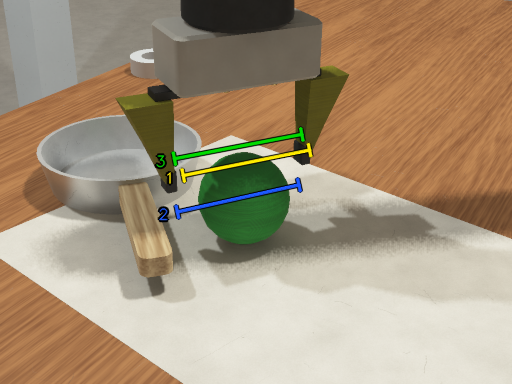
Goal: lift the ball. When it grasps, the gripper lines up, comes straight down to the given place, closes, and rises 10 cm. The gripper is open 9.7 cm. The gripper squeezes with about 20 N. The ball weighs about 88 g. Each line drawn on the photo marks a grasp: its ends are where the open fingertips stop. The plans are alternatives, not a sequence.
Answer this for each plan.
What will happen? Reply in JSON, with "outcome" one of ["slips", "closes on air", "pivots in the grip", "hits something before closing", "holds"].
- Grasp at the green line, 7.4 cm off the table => {"outcome": "closes on air"}
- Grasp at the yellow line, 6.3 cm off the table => {"outcome": "slips"}
